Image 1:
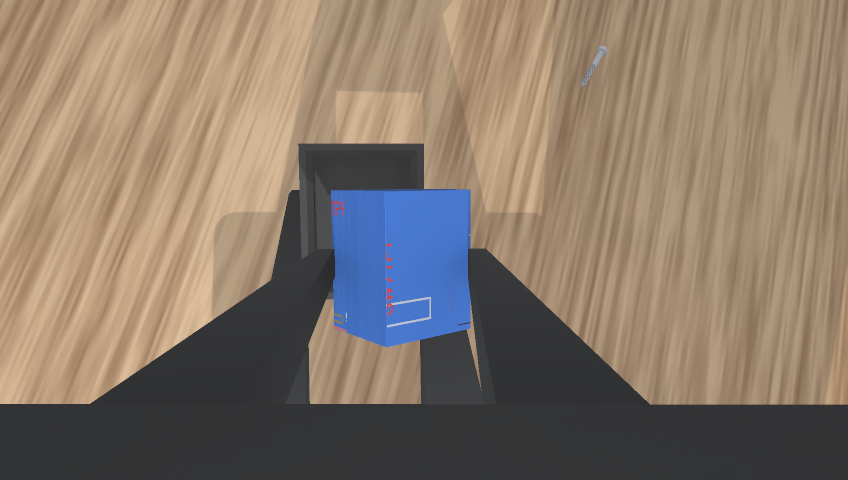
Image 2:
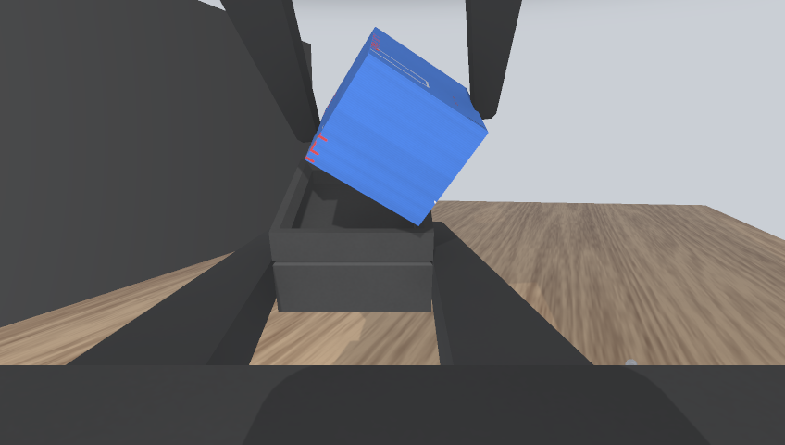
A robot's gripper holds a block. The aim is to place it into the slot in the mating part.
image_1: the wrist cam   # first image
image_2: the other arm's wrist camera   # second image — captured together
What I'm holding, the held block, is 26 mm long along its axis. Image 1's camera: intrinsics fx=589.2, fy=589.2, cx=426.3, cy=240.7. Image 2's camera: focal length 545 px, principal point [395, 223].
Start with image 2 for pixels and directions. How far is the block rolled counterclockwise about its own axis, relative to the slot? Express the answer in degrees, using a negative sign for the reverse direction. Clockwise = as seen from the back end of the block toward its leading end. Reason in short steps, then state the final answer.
Across its leading end, its midline runs from [316, 131] to [415, 191]
Matched to the slot, that would run from [316, 131] to [415, 191]
So it's rolled about 0°
=> 0
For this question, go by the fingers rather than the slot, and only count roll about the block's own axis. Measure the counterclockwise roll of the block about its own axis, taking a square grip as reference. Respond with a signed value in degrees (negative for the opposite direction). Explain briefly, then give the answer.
Across its leading end, its midline runs from [316, 131] to [415, 191]
Square in the fingers, that would run from [316, 131] to [415, 191]
So it's rolled about 0°
=> 0
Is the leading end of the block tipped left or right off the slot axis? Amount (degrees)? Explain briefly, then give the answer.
Leading end at [367, 162]
20 mm back along its center line: [411, 95]
If it were straight, that would be at [365, 81]
The difference has a component of 45.7 px right
At about 4.22 px/mm, that's 45.7 / 4.22 = 10.8 mm
Its back end leans asin(10.8 / 20) = 33° that way, so its leading end points left
=> Left, 33°
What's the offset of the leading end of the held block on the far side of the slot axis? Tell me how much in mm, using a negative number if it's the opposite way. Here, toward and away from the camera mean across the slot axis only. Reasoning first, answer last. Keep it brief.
Leading end at [367, 162], slot at [357, 190]
Gap along the axis ≈ 11.9 mm
Pushed straight in, it lands at [368, 205]
Its miss has a component of 14.6 px closer to the camera
Scale that way ≈ 1.53 px/mm
Offset = 14.6 / 1.53 = 9.5 mm
=> -9.5
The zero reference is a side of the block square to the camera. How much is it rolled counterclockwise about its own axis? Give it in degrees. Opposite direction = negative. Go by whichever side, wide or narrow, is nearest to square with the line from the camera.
9
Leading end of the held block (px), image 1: [375, 255]
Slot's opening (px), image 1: [363, 221]
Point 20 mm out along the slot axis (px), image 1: [363, 226]
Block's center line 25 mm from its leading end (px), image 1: [428, 264]
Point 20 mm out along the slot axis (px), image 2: [355, 120]
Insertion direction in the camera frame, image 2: [0.00, 0.89, 0.46]
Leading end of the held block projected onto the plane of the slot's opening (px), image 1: [374, 250]
